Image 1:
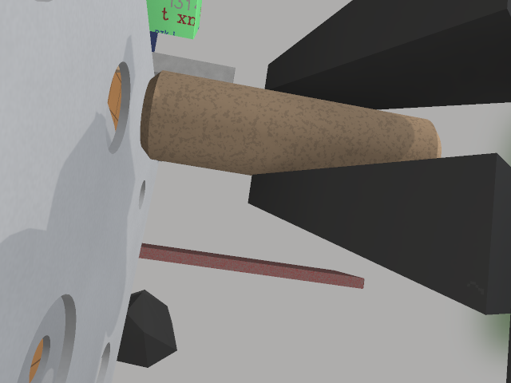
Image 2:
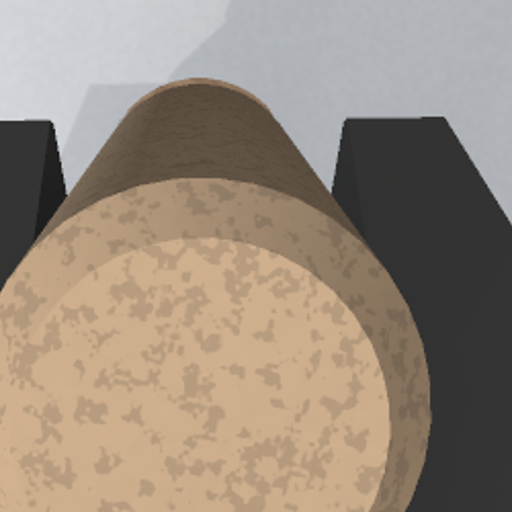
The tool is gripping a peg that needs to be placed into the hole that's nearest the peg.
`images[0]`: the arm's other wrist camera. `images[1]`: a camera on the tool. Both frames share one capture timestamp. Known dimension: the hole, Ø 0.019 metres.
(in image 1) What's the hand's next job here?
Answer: It's lined up and straight, so guide it straight in.

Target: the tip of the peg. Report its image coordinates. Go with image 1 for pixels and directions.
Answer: [148, 113]

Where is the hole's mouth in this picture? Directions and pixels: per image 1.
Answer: [119, 108]

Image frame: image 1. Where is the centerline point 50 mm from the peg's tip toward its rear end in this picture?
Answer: [375, 153]

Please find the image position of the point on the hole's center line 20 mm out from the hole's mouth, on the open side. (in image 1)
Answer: [214, 125]

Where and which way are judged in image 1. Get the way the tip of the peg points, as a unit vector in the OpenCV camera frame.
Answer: [-0.98, -0.16, -0.11]

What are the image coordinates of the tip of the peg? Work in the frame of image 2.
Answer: [199, 180]

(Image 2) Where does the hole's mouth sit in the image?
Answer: [199, 172]

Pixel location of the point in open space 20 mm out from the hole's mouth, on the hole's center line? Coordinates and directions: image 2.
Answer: [199, 208]

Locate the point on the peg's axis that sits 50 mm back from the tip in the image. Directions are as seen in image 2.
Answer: [200, 338]

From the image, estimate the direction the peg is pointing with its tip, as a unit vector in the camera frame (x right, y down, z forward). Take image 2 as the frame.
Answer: [-0.01, -0.03, 1.00]

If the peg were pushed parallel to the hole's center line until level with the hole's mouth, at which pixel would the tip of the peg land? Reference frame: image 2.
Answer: [199, 171]

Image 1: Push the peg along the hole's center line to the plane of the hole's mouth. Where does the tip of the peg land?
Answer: [119, 108]
